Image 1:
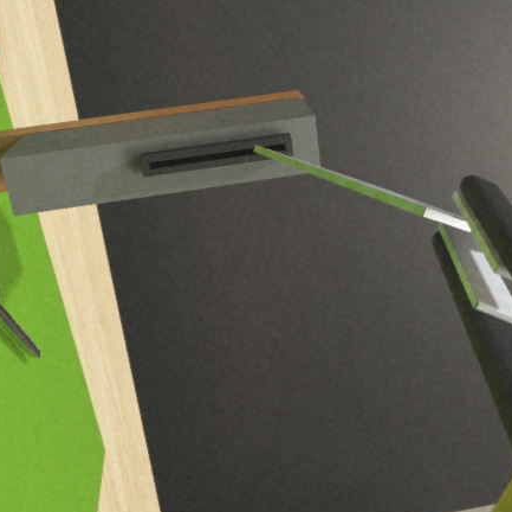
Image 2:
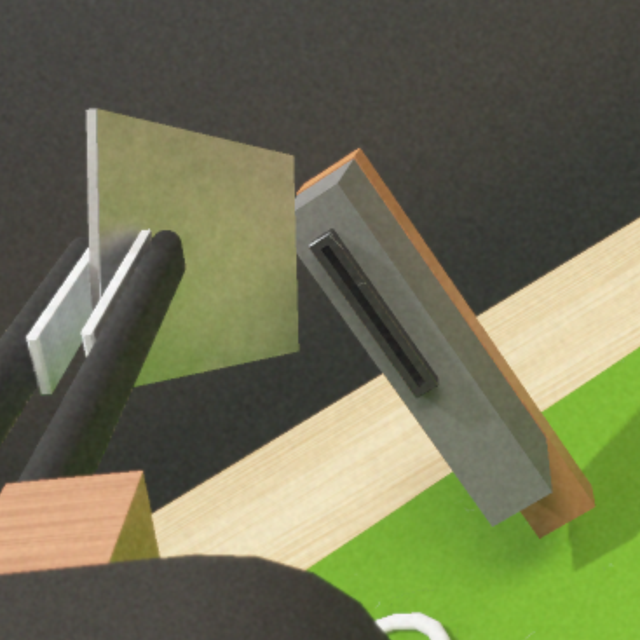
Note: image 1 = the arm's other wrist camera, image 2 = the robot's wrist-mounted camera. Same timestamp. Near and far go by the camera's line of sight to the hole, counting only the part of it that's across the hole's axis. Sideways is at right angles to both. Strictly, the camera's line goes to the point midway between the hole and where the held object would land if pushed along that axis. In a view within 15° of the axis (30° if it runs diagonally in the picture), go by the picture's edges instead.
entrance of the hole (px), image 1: (218, 156)
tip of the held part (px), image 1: (319, 169)
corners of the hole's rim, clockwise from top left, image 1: (148, 162), (285, 143), (286, 150), (149, 169)
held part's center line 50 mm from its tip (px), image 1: (406, 202)
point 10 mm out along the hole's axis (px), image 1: (218, 163)
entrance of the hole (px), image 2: (374, 317)
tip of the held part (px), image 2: (292, 253)
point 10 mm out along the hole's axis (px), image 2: (370, 328)
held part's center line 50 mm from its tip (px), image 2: (200, 252)
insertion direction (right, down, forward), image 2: [0.01, -0.24, 0.97]
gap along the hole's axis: 31.7 mm
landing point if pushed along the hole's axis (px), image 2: (312, 222)
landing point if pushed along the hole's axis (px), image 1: (306, 147)

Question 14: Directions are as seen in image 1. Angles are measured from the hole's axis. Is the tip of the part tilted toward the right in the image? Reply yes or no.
no

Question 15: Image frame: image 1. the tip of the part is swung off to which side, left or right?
left

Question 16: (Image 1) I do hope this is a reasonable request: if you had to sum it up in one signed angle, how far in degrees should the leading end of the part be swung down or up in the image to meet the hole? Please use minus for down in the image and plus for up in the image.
+3.7°

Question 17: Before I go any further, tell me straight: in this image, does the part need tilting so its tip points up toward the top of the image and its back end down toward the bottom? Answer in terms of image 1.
Yes

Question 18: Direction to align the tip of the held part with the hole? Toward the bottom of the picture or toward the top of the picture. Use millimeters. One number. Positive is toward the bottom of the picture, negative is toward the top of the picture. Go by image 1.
2.4

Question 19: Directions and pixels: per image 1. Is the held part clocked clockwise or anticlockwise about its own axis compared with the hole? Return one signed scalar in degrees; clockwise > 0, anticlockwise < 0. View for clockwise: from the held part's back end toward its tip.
29.2

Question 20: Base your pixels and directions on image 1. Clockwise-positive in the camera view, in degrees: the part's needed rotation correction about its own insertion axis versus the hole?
-29.2°
